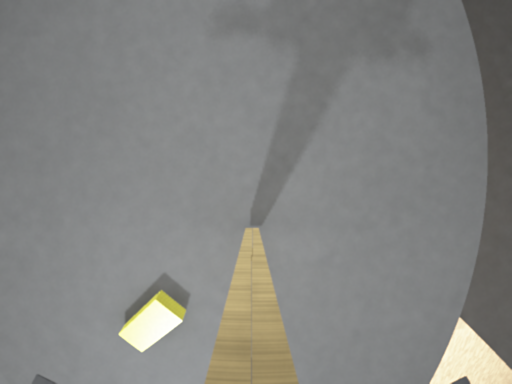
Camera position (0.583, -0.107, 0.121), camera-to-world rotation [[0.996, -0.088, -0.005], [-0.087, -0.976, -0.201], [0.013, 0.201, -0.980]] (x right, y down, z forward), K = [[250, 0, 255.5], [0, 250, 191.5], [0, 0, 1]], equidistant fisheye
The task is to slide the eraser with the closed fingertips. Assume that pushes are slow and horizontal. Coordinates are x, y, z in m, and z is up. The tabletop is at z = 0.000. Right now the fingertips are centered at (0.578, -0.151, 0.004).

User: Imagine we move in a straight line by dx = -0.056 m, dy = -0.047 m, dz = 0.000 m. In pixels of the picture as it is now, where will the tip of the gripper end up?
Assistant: (166, 308)

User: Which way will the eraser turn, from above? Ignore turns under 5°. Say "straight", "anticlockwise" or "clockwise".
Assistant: straight

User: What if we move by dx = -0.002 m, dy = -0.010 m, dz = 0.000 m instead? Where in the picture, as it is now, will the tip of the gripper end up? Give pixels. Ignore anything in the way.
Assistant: (250, 251)
